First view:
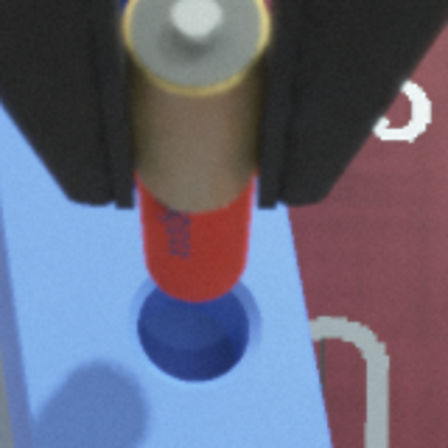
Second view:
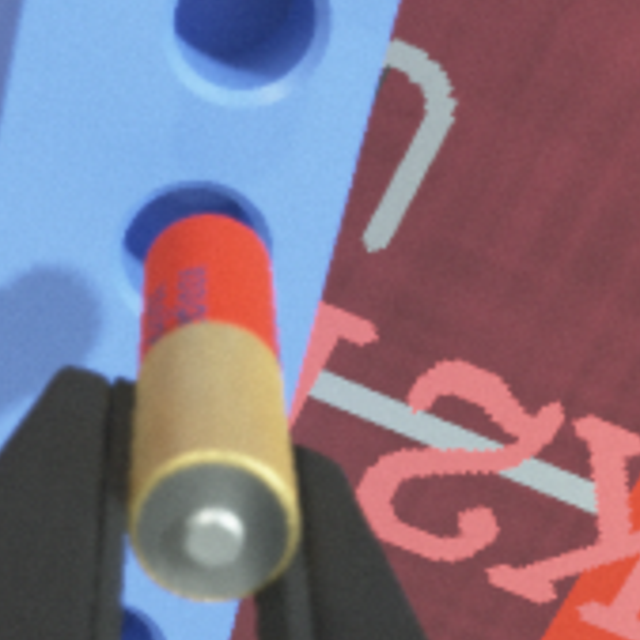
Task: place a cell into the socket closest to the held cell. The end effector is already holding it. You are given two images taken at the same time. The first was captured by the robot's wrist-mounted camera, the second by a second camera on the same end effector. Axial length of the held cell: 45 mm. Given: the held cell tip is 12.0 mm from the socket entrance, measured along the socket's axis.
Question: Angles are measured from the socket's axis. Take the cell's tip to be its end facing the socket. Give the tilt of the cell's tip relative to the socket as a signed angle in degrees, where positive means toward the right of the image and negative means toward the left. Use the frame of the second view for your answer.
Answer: +6°

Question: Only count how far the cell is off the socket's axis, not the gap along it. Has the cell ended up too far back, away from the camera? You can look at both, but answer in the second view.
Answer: No

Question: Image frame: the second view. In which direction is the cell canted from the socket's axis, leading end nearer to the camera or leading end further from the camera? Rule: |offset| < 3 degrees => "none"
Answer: Further

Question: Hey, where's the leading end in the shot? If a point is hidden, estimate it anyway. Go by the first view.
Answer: (195, 253)

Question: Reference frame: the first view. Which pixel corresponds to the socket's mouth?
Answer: (195, 324)

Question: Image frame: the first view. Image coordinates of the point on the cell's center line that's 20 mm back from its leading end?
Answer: (195, 168)

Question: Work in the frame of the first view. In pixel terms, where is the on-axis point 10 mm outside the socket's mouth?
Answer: (208, 292)

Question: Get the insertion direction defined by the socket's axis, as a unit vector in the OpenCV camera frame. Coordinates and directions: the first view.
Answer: [-0.13, 0.25, 0.96]

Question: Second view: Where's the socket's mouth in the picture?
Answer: (191, 256)

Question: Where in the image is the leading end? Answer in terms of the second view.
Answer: (207, 273)

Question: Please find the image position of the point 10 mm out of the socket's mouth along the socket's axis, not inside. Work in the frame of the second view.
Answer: (206, 303)

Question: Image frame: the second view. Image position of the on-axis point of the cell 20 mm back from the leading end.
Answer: (209, 372)

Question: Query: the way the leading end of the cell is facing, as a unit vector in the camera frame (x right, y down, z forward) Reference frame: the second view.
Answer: [0.00, -0.34, 0.94]

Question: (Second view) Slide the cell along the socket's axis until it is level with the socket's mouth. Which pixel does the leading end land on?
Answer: (189, 219)

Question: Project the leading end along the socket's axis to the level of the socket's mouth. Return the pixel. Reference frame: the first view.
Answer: (181, 295)

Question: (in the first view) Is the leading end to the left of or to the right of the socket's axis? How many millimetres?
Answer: 2.6 mm left
